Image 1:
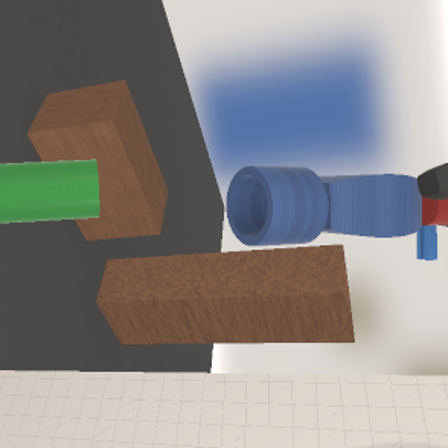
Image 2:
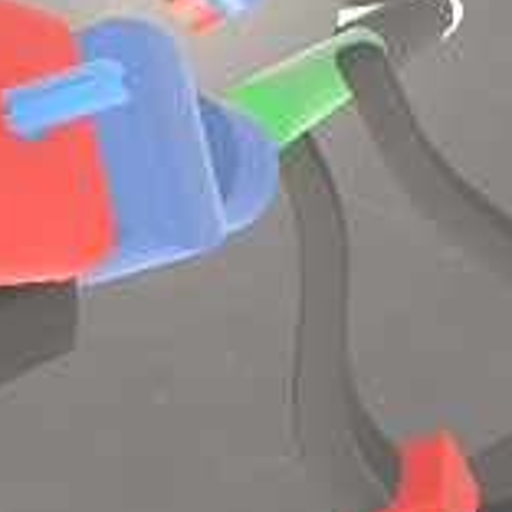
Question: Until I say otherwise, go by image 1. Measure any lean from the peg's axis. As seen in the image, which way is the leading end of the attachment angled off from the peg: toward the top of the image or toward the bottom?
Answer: top
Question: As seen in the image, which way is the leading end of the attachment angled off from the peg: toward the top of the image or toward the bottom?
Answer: top
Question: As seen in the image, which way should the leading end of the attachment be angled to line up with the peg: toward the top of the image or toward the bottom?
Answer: bottom
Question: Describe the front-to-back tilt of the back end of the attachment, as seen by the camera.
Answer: Leaning away from the camera
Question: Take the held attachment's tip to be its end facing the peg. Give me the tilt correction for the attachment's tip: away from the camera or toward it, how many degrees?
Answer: Away from the camera, 17°
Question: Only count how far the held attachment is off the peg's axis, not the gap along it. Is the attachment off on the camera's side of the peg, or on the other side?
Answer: the camera's side
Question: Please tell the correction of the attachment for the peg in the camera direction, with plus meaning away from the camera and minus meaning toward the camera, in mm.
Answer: +1.3 mm
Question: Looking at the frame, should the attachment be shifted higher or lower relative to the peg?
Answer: Higher
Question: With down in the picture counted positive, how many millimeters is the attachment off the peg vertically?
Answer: 4.4 mm
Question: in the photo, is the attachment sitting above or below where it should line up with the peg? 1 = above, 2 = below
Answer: 2
